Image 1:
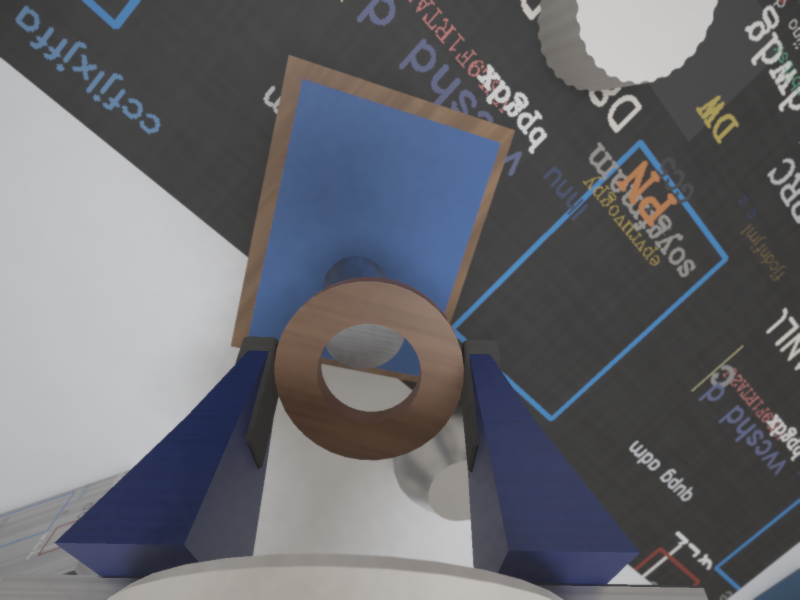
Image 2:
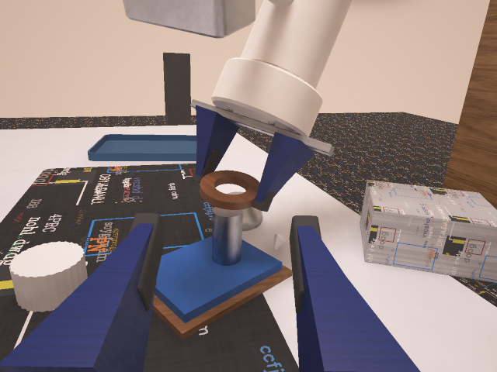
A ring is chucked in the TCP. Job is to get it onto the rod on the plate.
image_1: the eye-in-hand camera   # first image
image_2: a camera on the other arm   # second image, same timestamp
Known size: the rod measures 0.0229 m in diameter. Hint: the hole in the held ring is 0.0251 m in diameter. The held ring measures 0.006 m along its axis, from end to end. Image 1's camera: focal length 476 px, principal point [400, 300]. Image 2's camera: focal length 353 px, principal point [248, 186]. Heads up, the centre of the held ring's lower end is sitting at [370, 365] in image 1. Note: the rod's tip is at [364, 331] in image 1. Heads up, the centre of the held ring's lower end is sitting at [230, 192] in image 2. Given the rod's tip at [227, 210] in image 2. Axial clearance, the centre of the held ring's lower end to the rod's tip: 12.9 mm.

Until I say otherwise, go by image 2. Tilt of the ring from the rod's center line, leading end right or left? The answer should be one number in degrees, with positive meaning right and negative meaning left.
-4

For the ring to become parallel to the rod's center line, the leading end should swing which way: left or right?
right

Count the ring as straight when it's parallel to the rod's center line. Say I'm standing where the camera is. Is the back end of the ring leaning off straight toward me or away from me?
Toward

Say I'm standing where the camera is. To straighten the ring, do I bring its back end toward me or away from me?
Away

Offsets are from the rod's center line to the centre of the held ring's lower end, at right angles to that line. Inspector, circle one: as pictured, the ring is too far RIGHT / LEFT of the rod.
Right

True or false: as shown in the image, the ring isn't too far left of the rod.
True

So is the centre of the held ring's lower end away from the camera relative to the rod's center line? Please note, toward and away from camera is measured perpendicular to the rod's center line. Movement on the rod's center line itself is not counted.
yes

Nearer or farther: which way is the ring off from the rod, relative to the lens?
Farther
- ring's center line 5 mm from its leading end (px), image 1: [369, 372]
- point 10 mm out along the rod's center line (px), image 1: [367, 346]
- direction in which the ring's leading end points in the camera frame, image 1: [0.01, -0.21, 0.98]
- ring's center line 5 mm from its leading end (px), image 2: [231, 186]
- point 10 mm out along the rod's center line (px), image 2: [228, 198]
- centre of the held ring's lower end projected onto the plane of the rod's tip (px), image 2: [230, 208]
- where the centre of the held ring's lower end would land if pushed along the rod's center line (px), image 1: [366, 344]

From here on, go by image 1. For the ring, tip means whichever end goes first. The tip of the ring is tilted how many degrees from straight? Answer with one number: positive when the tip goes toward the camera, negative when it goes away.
-8°
